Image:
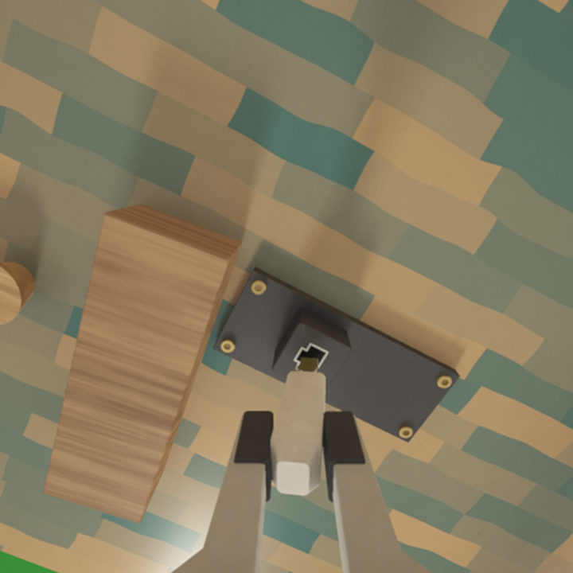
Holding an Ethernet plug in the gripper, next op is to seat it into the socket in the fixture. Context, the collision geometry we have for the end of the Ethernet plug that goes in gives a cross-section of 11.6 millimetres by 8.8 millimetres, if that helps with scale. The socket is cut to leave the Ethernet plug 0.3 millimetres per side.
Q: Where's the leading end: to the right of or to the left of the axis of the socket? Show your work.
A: Leading end at (309, 371), socket at (311, 360)
Gap along the axis ≈ 8.4 mm
Pushed straight in, it lands at (309, 360)
Its miss has a component of 2.2 px left
Scale that way ≈ 2.42 px/mm
Offset = 2.2 / 2.42 = 0.9 mm
=> left
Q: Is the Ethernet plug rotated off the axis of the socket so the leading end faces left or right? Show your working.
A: Leading end at (309, 371)
50 mm back along its center line: (295, 460)
If it were straight, that would be at (312, 468)
The difference has a component of 16.7 px left
At about 3.75 px/mm, that's 16.7 / 3.75 = 4.5 mm
Its rear end leans asin(4.5 / 50) = 5° that way, so its leading end points right
=> right
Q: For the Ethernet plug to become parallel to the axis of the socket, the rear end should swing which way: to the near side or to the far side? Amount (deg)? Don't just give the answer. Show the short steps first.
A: If it were straight, the Ethernet plug would be seen about 31° from end-on
It's seen about 28° from end-on
Its rear end leans 31 - 28 = 3° to the near side, so its leading end points to the far side
=> far side, 3°
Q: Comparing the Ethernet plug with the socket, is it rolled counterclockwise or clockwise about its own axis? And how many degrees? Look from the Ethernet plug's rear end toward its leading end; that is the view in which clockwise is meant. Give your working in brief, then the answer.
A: Across its leading end, its midline runs from (298, 370) to (320, 371)
Matched to the socket, that would run from (299, 365) to (319, 376)
So it's rolled about 28° counterclockwise
=> counterclockwise, 28°
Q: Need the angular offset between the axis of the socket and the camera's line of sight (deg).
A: 29°
